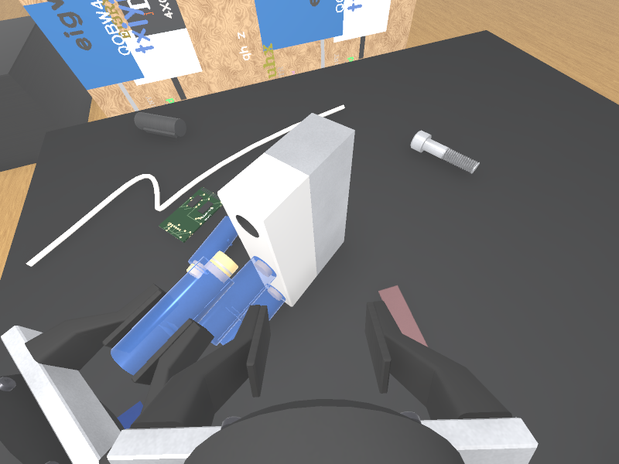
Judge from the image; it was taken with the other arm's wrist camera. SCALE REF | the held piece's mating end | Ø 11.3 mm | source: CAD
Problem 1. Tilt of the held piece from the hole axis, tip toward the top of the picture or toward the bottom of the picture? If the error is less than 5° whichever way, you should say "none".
none
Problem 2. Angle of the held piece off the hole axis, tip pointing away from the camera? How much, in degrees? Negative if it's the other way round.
-4
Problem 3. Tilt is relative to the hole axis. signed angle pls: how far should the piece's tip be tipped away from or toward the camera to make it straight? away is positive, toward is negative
+4°
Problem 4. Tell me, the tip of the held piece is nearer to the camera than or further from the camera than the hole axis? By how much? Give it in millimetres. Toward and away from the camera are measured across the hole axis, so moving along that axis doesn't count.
further, 6.4 mm
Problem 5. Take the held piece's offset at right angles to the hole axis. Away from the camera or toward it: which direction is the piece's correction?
Toward the camera.
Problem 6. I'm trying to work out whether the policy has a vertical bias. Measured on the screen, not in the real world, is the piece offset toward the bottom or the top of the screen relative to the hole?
Bottom
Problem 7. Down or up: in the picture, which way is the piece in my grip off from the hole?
down
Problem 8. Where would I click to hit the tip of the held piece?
[229, 258]
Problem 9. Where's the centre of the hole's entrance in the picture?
[247, 226]
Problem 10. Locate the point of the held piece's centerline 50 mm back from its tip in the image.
[135, 358]
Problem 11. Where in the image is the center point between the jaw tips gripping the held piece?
[184, 310]
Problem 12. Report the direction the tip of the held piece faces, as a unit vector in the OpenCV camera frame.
[0.60, -0.72, 0.35]
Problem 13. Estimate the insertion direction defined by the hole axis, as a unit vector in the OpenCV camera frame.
[0.60, -0.68, 0.42]
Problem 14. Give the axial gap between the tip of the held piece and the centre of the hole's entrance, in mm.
14.7 mm
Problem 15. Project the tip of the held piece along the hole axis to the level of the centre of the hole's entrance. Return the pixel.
[251, 236]
